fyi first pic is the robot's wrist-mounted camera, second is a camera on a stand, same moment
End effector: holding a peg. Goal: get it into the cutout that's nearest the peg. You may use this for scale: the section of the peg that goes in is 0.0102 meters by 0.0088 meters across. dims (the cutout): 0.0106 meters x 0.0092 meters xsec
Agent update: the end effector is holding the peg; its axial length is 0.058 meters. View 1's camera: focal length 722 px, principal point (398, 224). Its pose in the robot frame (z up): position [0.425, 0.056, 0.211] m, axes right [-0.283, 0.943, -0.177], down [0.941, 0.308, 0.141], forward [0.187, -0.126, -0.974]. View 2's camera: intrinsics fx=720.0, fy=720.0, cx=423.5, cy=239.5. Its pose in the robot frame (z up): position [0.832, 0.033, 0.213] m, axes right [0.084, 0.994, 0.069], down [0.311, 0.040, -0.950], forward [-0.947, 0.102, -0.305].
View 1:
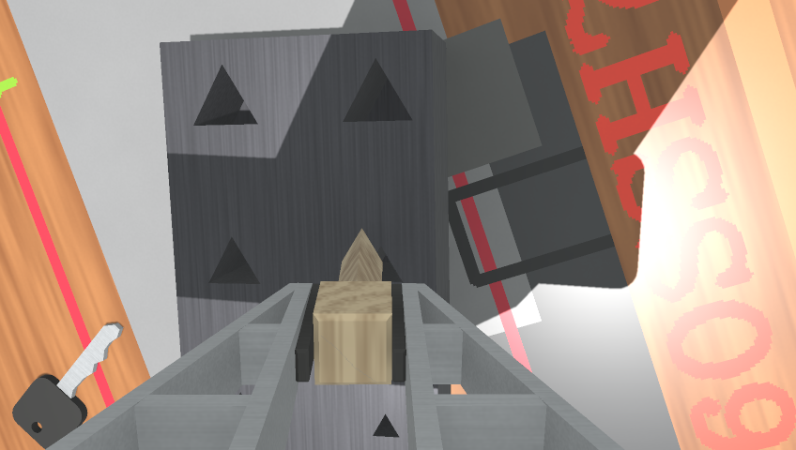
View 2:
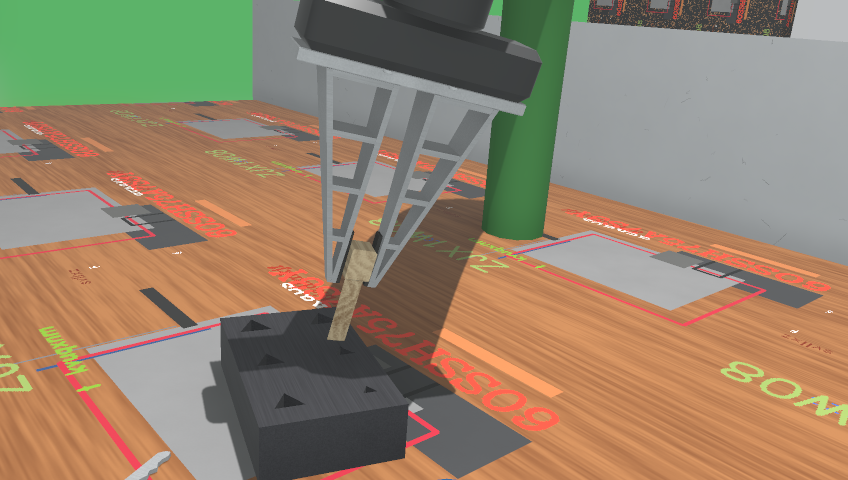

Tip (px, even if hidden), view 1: (362, 249)
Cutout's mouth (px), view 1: (381, 269)
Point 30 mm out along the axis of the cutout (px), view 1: (354, 297)
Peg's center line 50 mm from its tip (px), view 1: (354, 333)
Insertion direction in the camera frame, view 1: [0.18, -0.14, 0.97]
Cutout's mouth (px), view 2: (343, 351)
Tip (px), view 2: (334, 337)
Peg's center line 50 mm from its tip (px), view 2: (358, 258)
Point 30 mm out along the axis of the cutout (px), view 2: (345, 301)
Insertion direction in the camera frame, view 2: [-0.07, 0.95, 0.31]
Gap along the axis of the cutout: 5.7 mm
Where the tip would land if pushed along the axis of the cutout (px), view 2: (334, 347)
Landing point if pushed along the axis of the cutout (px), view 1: (367, 246)
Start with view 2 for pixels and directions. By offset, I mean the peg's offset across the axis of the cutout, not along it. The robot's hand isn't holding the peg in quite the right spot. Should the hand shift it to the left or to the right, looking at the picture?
It should shift it to the right.
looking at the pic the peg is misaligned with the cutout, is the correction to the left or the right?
to the right
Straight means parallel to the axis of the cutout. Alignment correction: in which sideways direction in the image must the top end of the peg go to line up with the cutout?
Left
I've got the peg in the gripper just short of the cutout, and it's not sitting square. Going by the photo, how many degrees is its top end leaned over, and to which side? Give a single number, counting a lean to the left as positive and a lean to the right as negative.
-13°
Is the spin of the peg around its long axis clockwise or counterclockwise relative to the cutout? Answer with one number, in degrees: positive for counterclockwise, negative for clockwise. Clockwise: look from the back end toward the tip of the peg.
-3
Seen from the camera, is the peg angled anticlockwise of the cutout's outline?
No
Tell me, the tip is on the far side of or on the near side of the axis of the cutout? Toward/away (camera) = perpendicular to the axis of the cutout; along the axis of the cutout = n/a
Far side
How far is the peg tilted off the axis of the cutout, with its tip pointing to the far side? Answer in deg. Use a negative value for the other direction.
5
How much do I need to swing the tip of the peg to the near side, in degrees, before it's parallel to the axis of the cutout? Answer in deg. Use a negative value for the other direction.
5
